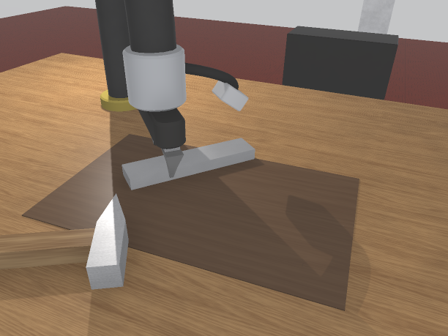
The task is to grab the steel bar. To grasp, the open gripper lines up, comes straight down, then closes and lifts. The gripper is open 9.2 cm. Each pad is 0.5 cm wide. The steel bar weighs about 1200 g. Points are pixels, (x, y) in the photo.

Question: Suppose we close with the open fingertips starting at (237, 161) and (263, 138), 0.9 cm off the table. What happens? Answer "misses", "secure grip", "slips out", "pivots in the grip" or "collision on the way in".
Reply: slips out
